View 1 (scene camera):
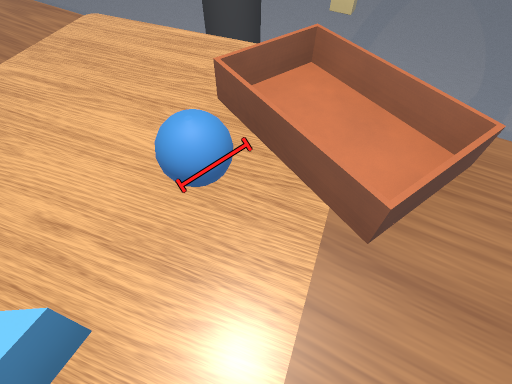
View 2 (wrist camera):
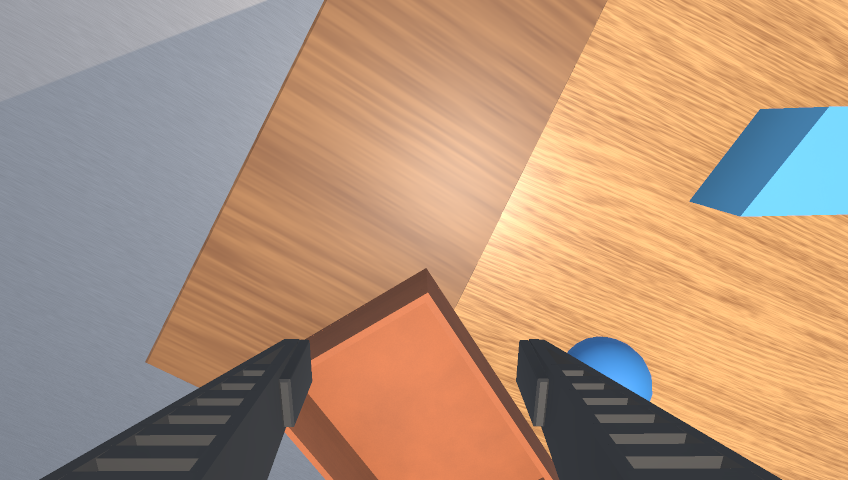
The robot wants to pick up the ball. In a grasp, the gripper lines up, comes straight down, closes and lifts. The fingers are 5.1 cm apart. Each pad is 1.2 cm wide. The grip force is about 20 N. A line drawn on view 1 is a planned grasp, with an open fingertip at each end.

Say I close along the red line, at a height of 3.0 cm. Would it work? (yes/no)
no
